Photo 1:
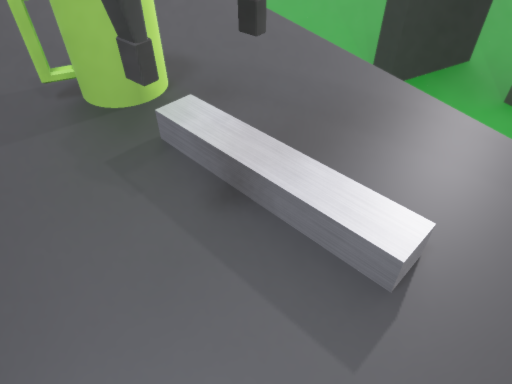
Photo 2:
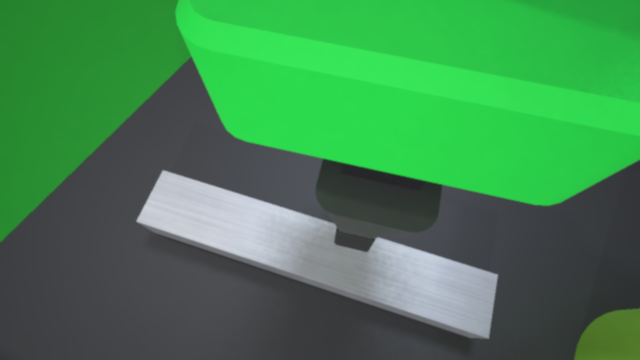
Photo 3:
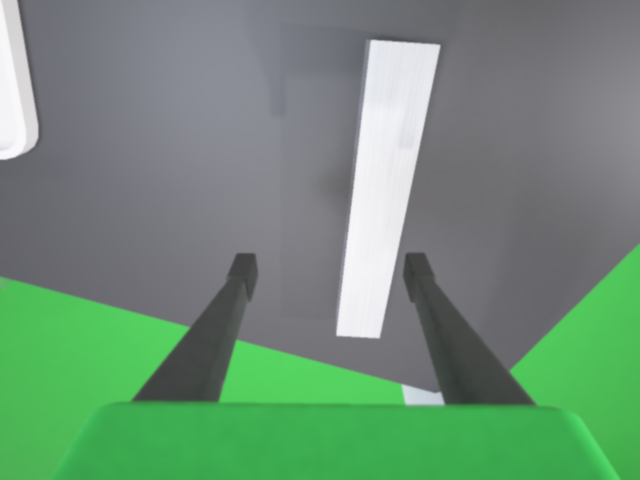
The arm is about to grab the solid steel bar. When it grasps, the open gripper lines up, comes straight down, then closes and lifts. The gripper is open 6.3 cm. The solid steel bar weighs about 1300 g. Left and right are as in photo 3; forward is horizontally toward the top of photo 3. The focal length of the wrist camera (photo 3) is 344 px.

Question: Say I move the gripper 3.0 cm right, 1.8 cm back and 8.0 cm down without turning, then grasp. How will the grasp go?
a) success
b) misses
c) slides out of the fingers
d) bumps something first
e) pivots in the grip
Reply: a

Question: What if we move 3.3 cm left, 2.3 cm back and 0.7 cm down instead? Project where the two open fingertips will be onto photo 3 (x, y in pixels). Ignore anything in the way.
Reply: [197, 294] and [326, 294]

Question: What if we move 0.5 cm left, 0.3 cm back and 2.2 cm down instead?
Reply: [254, 244] and [383, 244]

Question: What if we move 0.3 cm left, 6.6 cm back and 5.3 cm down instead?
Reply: [276, 299] and [371, 299]

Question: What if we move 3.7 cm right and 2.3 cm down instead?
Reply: [341, 238] and [471, 237]
